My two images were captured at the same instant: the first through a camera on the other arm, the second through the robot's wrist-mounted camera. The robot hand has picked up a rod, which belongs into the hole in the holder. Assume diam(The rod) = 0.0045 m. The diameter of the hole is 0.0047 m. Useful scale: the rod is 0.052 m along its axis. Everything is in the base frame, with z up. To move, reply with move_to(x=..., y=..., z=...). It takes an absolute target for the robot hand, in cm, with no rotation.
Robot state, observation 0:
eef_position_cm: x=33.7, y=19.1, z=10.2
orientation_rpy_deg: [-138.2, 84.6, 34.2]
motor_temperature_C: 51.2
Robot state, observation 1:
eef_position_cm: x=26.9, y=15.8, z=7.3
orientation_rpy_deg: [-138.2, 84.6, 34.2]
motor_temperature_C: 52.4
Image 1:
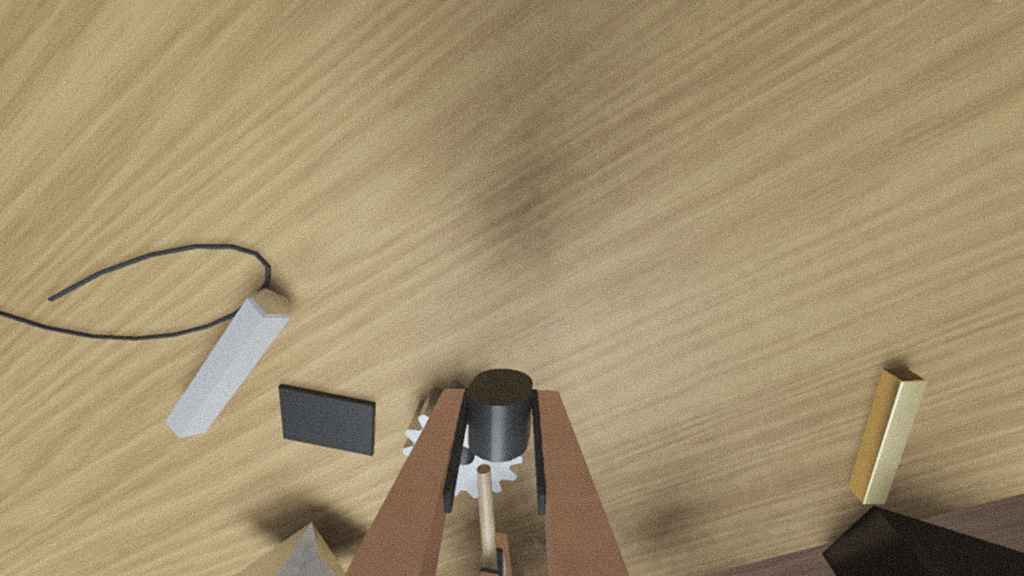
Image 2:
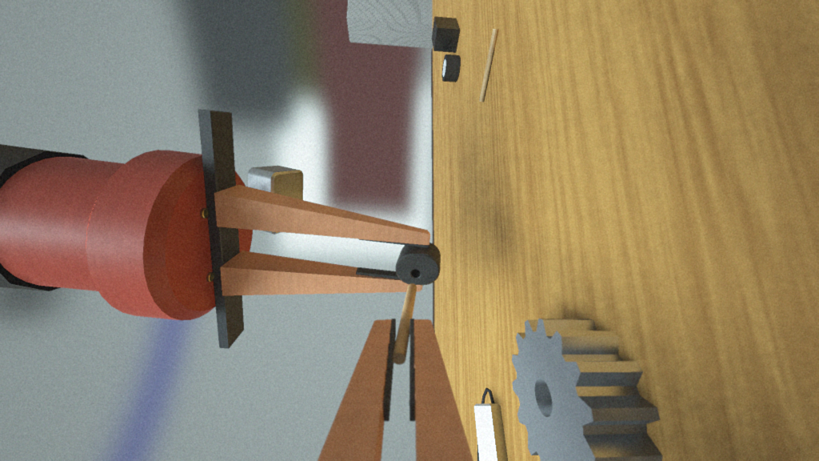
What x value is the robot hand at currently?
26.9
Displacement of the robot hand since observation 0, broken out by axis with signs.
x=-6.8, y=-3.3, z=-2.9
